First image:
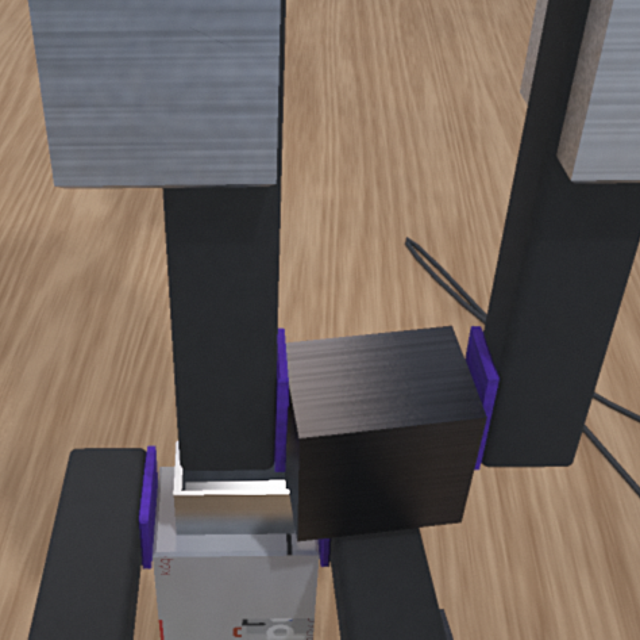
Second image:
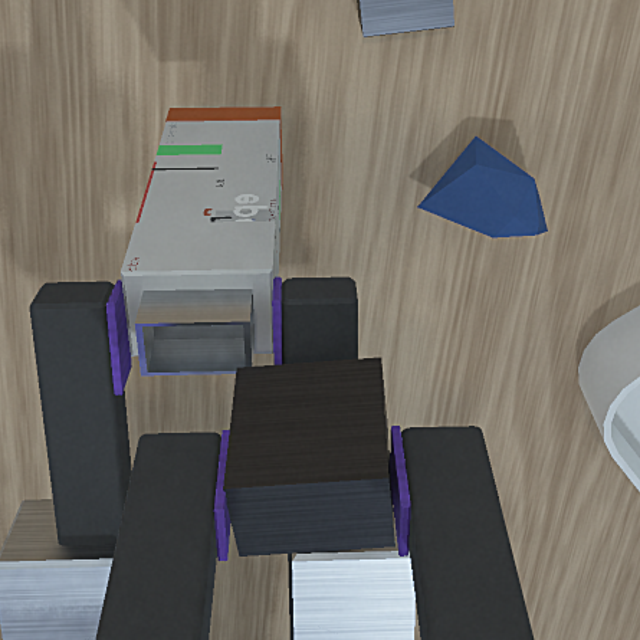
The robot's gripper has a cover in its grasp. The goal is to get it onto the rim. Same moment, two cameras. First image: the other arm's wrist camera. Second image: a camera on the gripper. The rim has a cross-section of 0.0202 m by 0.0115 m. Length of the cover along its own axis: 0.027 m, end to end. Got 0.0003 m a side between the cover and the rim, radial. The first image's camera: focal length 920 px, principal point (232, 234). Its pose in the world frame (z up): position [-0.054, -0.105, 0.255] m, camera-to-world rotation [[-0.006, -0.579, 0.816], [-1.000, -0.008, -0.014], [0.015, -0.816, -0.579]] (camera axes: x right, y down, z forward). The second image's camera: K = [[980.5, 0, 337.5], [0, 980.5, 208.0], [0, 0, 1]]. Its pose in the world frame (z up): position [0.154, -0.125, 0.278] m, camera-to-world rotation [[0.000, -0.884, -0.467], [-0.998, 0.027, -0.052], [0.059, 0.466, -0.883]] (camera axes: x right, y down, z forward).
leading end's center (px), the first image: (368, 485)
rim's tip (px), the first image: (234, 466)
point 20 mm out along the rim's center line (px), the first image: (234, 380)
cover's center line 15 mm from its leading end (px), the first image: (374, 429)
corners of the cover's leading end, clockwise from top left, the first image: (281, 450), (432, 434), (461, 523), (297, 542)
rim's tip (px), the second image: (194, 349)
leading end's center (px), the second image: (313, 395)
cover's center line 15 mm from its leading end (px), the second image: (312, 460)
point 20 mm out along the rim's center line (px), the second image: (182, 423)
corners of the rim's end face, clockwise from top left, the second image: (134, 323), (249, 321), (252, 373), (140, 376)
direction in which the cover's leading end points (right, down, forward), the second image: [-0.01, -0.57, 0.82]
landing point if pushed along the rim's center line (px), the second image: (313, 381)
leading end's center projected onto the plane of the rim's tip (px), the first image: (366, 502)

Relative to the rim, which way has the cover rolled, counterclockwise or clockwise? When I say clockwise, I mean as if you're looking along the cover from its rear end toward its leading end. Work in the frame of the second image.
counterclockwise

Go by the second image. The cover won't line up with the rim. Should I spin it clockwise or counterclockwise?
Spin it 5.5° clockwise.

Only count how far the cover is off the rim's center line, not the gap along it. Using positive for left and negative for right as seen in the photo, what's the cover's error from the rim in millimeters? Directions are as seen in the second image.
-21.8 mm

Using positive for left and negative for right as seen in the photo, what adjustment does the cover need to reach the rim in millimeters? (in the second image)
+21.8 mm

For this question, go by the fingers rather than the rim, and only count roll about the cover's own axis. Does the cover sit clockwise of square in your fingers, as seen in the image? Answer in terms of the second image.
No

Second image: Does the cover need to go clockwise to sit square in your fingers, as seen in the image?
Yes

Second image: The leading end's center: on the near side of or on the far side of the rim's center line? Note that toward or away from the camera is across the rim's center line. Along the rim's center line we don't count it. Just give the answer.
far side

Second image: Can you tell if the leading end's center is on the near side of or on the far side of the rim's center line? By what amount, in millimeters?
5.7 mm to the far side

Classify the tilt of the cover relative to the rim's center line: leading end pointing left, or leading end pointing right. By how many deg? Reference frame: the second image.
1.1° right

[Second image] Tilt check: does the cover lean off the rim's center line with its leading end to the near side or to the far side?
near side

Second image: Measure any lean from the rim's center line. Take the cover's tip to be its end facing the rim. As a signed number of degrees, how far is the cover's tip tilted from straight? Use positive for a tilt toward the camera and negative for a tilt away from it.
+6.6°

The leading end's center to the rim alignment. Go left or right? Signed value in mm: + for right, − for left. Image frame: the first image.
-21.9

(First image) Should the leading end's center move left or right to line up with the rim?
left
